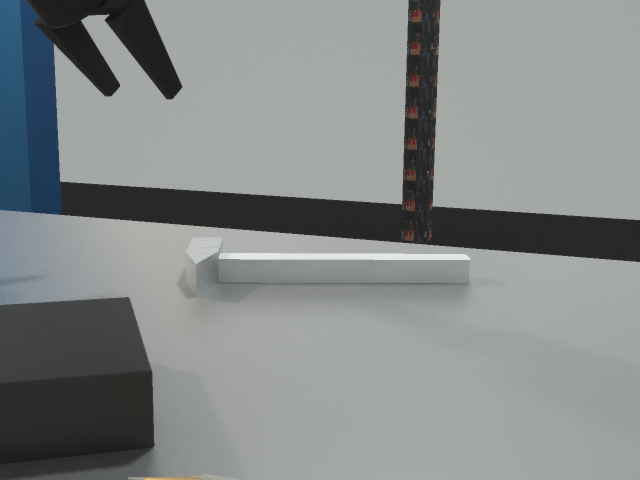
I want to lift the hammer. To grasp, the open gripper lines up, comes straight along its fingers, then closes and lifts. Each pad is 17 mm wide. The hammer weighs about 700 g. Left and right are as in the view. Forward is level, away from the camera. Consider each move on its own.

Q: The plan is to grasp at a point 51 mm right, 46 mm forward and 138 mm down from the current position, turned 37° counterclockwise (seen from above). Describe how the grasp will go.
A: It slips out as the fingers close.

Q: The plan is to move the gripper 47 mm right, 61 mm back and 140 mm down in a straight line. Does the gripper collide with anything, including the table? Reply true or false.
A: false
